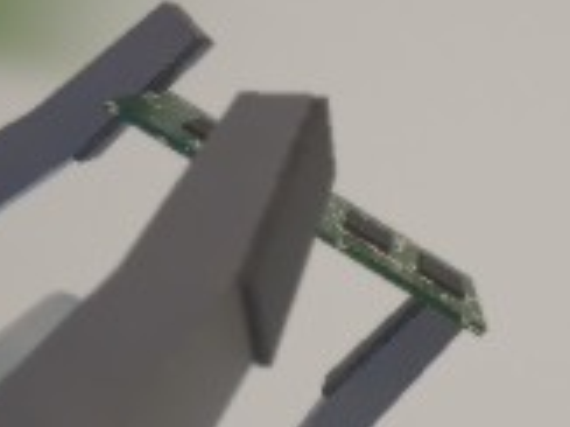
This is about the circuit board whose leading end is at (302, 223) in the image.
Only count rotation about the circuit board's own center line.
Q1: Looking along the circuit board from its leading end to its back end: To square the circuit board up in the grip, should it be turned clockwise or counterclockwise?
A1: Clockwise
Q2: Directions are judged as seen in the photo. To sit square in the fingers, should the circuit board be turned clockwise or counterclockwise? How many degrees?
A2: 14 degrees clockwise
